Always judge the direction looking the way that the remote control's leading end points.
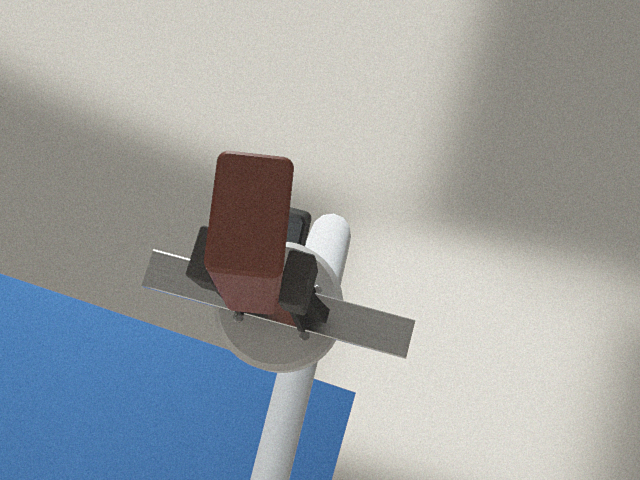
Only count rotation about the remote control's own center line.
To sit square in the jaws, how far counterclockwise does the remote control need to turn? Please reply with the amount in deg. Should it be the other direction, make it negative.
+10.1
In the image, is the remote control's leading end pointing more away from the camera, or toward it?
toward
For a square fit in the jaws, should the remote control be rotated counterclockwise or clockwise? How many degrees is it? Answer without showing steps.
counterclockwise, 10.1°
